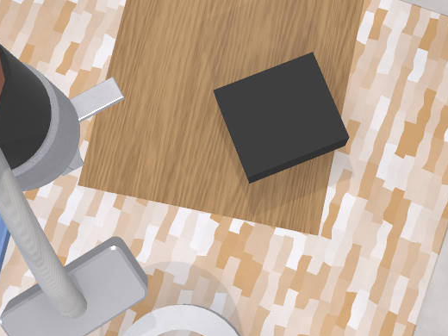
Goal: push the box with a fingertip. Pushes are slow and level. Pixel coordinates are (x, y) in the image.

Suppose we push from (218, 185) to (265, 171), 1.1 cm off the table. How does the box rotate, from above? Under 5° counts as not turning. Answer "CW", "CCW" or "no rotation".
CCW
